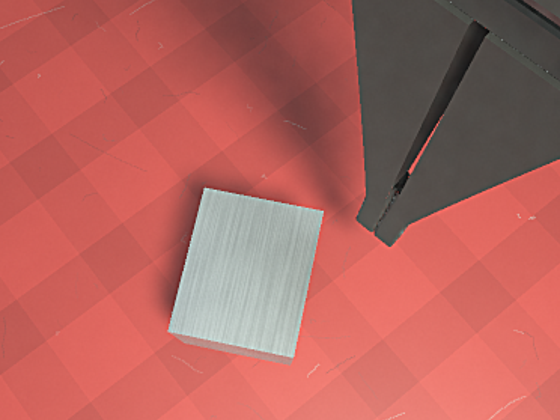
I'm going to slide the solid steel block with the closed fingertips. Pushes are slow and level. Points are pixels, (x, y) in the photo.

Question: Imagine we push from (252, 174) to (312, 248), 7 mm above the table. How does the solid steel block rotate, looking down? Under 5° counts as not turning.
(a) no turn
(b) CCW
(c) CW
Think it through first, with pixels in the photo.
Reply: In the photo, it goes mostly down.
The center of mass is at (249, 281). Projected to the push's height, it's at (250, 286).
The push's line passes right of the center of mass.
Pushing down, right of the center of mass, turns it clockwise.
Answer: c
